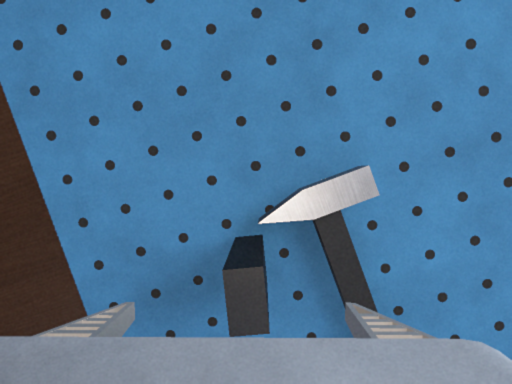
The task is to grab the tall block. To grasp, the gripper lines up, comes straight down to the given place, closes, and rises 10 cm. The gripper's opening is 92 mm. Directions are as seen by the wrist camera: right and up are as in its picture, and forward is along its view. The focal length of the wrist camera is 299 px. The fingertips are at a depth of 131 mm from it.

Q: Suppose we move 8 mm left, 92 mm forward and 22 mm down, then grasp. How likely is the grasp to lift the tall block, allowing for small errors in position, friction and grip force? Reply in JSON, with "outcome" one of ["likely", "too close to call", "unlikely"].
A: {"outcome": "likely"}

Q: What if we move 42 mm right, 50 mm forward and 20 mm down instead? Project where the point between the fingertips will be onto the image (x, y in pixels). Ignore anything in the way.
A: (313, 310)

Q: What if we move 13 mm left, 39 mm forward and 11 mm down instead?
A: (220, 302)
